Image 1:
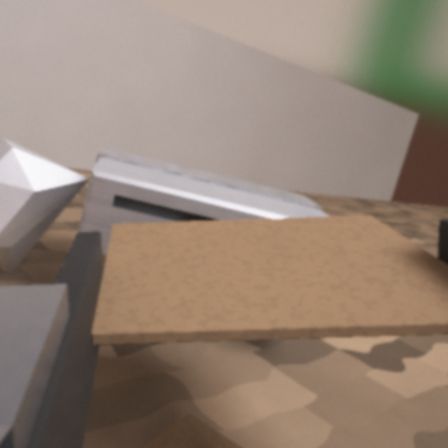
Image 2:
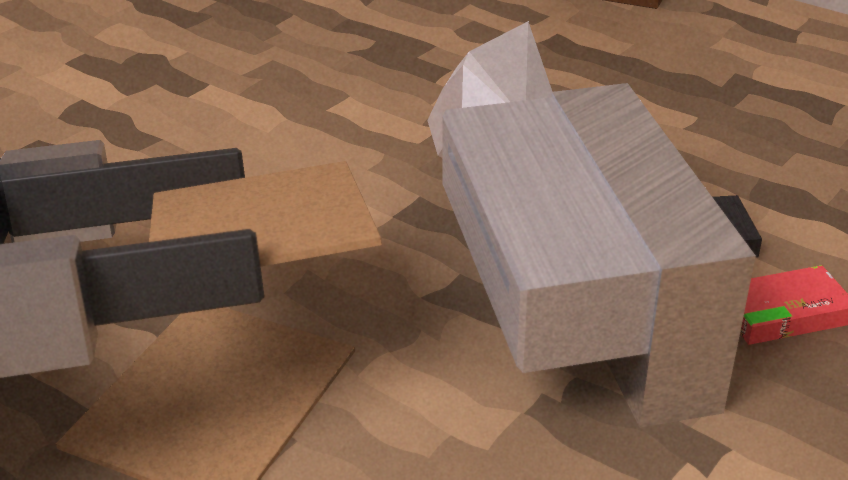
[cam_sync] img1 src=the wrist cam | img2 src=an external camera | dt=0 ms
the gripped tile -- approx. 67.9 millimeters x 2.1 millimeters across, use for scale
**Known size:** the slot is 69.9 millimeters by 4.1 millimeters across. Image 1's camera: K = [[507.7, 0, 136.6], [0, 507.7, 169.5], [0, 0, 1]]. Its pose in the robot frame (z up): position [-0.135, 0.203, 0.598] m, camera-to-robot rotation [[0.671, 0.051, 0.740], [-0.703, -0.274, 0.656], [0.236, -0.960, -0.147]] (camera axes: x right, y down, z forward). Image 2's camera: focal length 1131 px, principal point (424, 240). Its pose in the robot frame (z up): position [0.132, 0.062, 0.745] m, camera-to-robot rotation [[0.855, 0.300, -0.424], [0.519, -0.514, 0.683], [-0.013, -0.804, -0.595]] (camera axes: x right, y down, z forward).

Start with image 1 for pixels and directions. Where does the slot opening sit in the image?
(216, 225)
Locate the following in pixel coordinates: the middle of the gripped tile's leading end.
(240, 223)
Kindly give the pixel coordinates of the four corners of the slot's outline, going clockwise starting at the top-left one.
(114, 194), (320, 243), (316, 255), (111, 206)
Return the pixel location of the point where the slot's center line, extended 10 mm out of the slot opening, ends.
(221, 233)
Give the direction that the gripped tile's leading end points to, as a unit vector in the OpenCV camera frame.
[0.01, -0.20, 0.98]
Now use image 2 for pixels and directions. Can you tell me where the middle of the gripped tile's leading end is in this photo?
(362, 198)
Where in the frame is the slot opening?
(475, 211)
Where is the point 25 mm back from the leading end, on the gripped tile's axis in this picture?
(270, 214)
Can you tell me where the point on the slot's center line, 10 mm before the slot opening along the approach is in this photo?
(441, 216)
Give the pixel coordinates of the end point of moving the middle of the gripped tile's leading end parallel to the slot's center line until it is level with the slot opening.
(475, 183)
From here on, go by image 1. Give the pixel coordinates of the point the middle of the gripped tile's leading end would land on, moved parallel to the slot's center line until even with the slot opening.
(222, 198)
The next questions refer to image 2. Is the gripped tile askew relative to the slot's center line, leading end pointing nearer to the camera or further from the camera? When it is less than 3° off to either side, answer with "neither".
neither
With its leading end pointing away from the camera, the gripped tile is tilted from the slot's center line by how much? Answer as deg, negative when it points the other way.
-1
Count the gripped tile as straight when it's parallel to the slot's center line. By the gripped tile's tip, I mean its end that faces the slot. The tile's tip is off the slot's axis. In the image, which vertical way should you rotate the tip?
Down
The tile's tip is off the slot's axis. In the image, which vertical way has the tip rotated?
Up
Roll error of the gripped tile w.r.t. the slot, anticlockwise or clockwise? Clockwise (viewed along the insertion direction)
Anticlockwise
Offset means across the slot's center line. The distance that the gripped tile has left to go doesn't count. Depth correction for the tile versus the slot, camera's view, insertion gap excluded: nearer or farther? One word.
farther
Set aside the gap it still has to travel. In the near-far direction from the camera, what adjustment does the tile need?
Move it farther from the camera.
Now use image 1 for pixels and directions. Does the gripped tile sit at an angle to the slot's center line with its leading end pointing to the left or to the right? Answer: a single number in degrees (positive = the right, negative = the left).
0
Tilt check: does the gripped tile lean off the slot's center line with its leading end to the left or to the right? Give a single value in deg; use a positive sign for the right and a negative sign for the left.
0
